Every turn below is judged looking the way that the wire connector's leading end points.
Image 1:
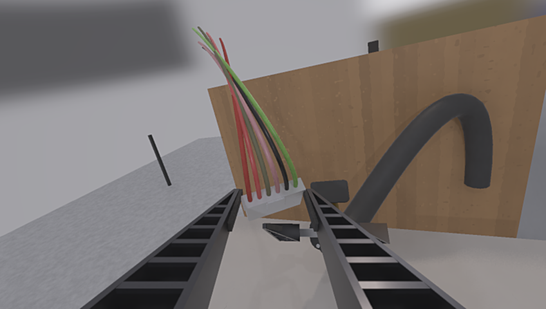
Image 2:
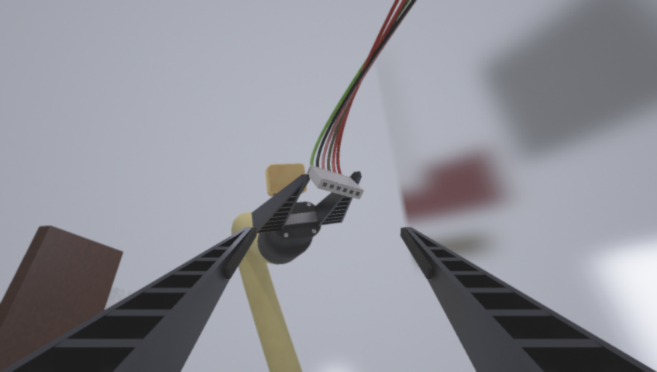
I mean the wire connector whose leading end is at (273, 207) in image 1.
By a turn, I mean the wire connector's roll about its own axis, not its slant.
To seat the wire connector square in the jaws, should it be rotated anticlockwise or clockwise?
clockwise
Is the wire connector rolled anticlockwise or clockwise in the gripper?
anticlockwise
